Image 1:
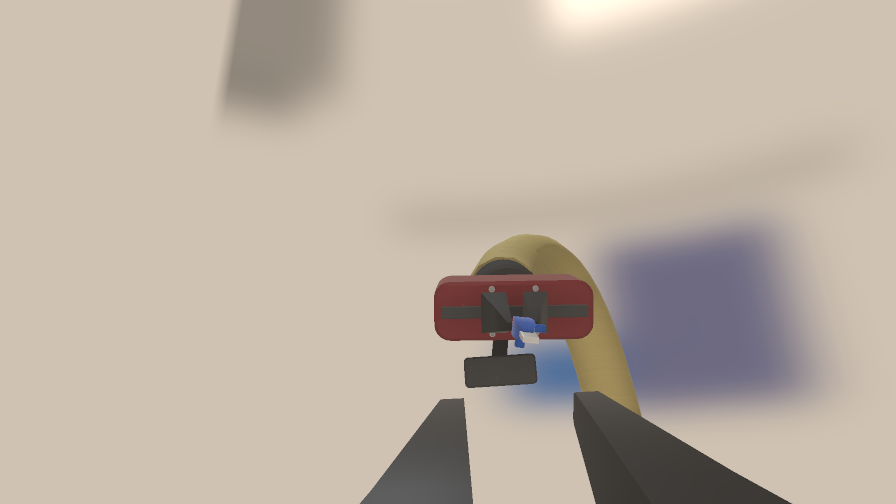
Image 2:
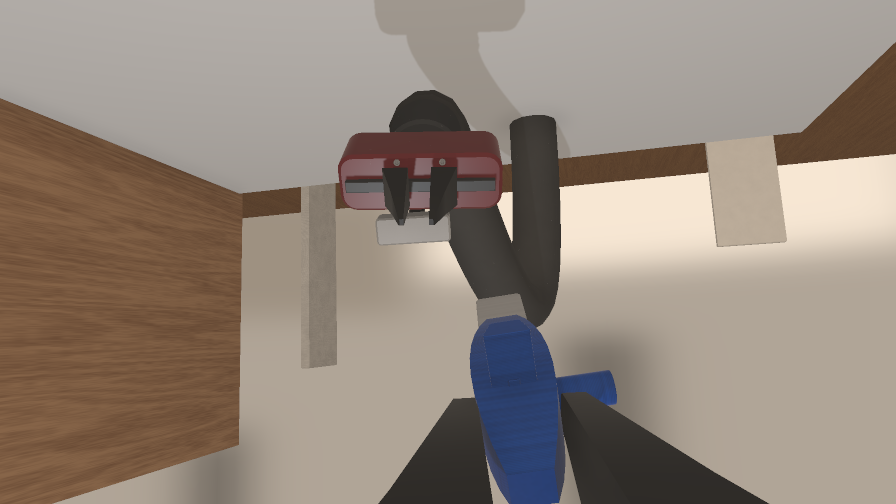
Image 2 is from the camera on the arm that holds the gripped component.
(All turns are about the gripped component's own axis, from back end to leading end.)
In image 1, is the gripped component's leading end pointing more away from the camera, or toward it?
Toward
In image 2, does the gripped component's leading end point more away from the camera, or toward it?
Away
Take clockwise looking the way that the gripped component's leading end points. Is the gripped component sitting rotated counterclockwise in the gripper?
Yes
